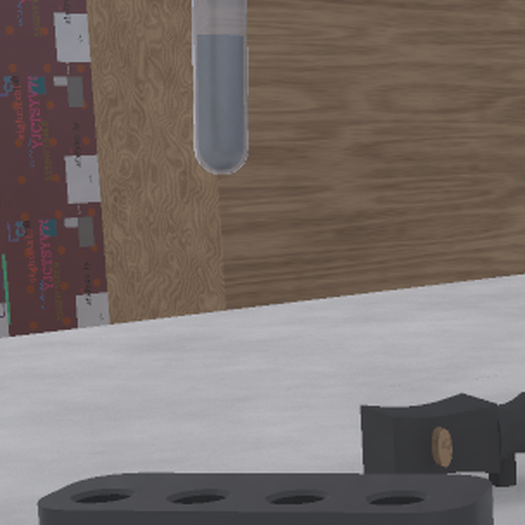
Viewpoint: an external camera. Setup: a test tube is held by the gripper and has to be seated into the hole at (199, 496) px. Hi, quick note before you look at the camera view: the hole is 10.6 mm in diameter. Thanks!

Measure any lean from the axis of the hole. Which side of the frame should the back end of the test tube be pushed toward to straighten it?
Left
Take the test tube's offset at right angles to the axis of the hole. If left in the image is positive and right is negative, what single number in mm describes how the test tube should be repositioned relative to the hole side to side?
+8.1 mm
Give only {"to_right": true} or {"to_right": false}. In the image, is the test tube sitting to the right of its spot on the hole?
{"to_right": true}
